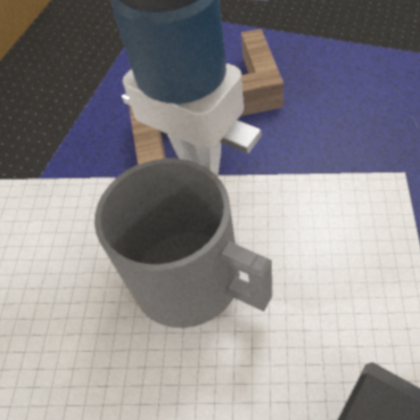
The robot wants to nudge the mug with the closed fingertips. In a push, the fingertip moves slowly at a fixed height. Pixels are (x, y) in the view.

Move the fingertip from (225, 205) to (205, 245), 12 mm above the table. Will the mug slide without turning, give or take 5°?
Yes.
